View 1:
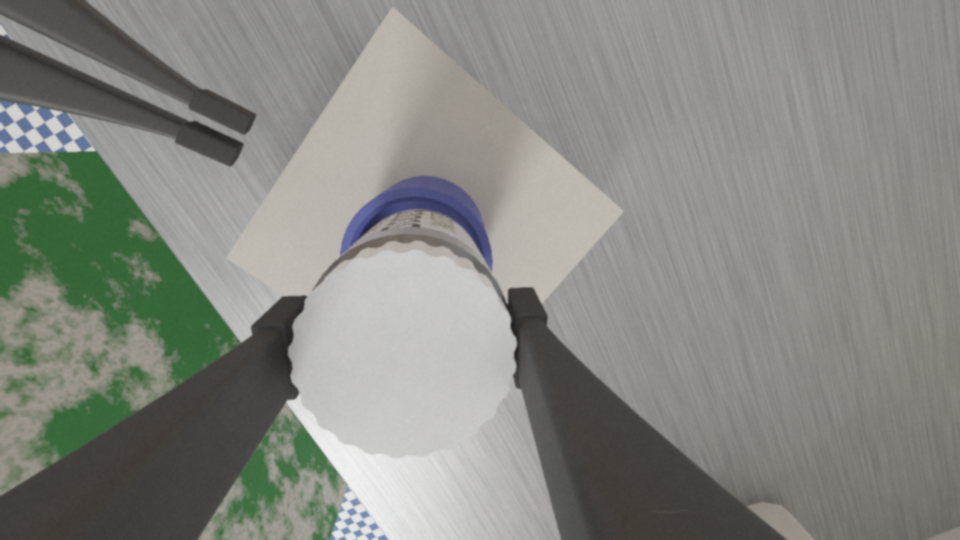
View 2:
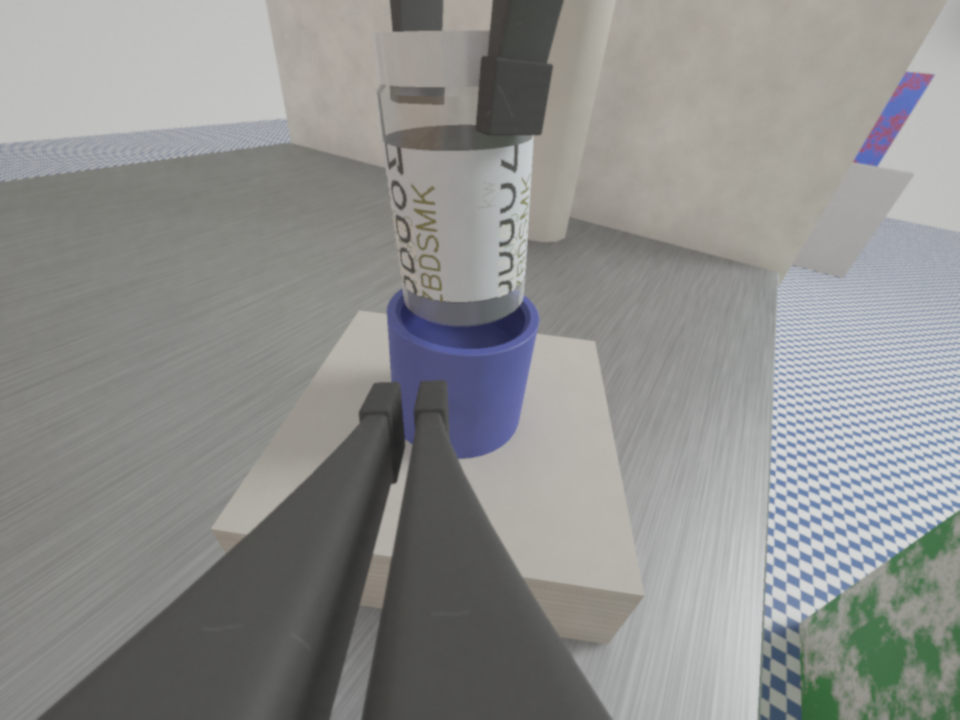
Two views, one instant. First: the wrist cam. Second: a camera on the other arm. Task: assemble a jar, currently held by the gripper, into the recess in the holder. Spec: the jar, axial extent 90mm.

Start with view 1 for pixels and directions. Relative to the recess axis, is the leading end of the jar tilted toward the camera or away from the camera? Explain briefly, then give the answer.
Leading end at (419, 268)
50 mm back along its center line: (414, 304)
If it were straight, that would be at (406, 315)
The difference has a component of 13.0 px toward the camera
At about 2.98 px/mm, that's 13.0 / 2.98 = 4.4 mm
Its back end leans asin(4.4 / 50) = 5° that way, so its leading end points away from the camera
Answer: away
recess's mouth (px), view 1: (417, 264)
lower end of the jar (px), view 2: (464, 297)
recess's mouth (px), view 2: (464, 309)
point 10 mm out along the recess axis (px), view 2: (465, 288)
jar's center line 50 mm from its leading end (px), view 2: (459, 174)
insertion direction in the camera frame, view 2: [-0.08, 0.79, 0.61]
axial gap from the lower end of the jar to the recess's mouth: 5.1 mm
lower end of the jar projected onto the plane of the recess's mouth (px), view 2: (463, 307)
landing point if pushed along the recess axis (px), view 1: (420, 265)

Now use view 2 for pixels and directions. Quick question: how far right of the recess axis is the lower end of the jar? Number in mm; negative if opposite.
-0.3
